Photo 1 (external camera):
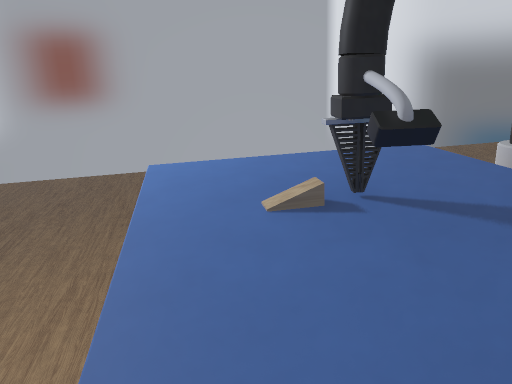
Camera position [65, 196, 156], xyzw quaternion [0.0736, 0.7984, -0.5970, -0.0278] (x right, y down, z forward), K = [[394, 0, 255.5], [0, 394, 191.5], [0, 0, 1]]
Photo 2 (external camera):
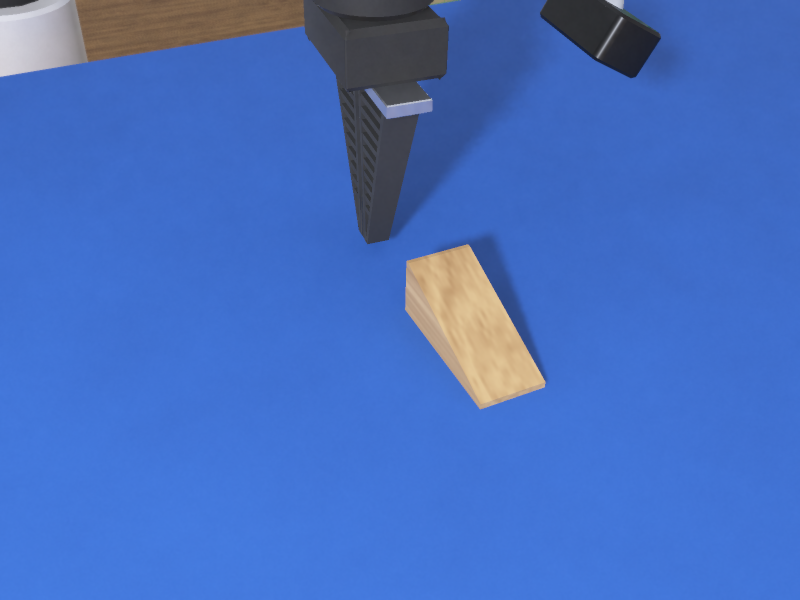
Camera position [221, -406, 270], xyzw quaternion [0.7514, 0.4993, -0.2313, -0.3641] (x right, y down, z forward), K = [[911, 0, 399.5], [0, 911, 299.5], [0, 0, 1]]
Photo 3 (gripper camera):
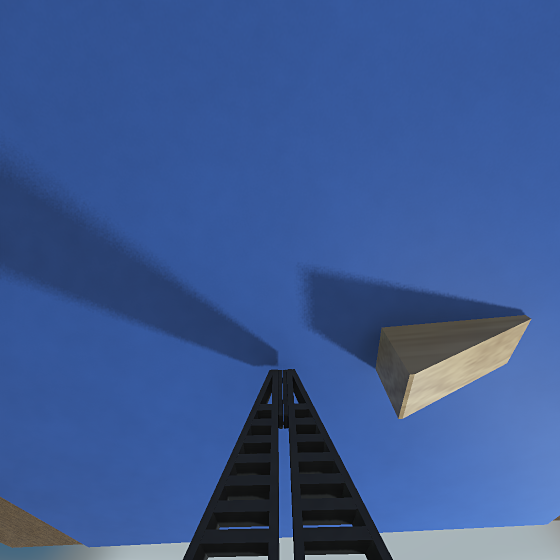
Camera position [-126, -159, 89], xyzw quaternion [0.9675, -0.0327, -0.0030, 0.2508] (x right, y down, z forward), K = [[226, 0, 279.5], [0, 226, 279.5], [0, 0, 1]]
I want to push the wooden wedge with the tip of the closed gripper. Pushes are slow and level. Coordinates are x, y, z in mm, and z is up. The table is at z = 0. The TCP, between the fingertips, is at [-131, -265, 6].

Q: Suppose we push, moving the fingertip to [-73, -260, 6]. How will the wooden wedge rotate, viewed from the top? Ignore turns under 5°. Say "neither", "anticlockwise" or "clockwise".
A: neither

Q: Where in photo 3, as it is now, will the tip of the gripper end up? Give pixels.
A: [390, 364]
